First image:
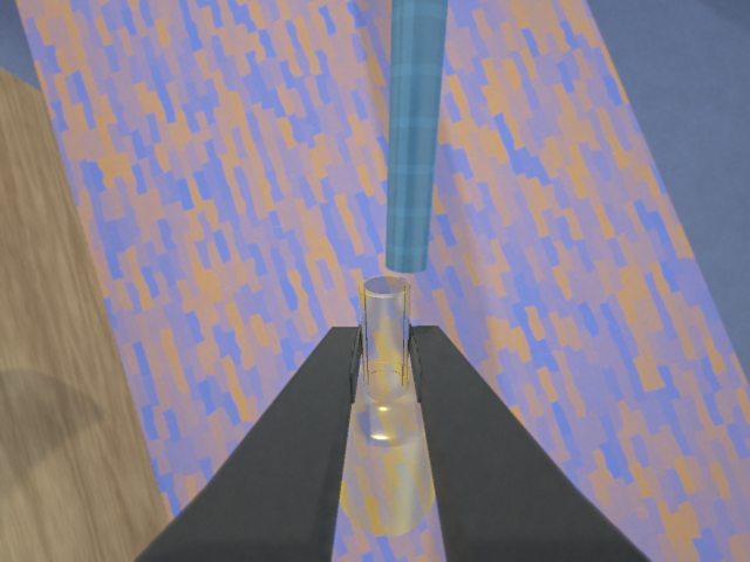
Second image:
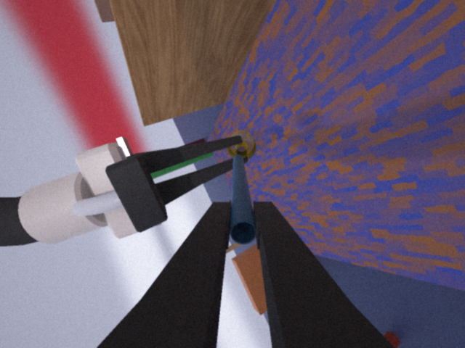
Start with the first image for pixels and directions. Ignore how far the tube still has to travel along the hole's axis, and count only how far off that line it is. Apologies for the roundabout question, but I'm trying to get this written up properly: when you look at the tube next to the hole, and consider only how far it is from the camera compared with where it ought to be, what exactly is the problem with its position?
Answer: It's too close to the camera
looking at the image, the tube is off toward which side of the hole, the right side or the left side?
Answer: the right side
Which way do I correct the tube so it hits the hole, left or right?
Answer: left
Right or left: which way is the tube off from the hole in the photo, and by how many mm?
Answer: Right, 4.9 mm
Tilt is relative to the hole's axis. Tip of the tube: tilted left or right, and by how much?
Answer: Left by 2°
